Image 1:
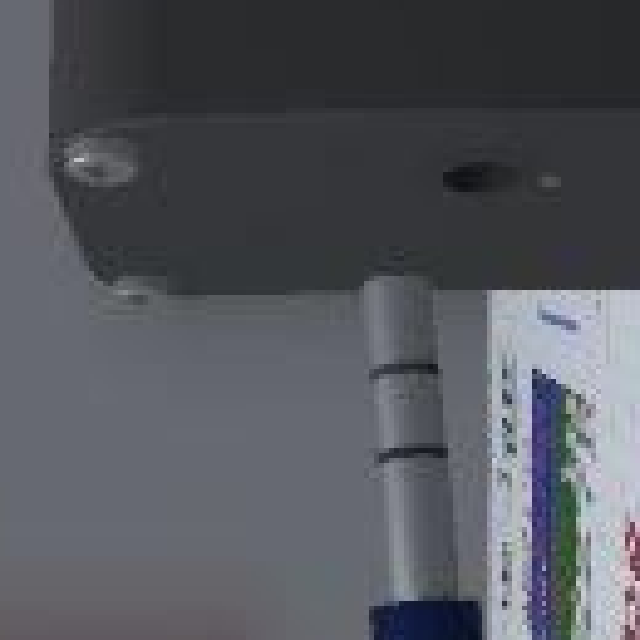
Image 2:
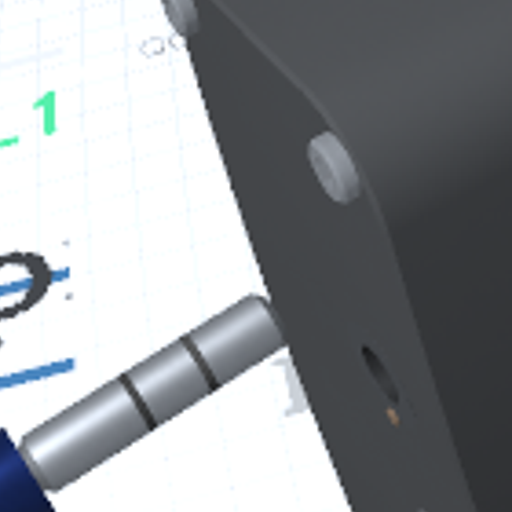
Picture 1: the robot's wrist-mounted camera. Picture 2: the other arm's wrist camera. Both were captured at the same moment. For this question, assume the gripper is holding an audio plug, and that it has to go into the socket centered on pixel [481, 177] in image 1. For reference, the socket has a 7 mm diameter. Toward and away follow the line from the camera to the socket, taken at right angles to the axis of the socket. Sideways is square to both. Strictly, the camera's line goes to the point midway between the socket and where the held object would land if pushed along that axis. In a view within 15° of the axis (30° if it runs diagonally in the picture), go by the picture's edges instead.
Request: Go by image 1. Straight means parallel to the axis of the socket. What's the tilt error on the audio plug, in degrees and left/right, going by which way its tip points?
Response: 3° left
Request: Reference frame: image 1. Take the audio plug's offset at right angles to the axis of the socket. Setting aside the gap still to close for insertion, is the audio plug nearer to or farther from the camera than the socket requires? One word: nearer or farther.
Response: farther
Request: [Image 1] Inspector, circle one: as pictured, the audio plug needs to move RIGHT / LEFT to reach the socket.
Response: Right
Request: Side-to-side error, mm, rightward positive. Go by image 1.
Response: -8.3 mm
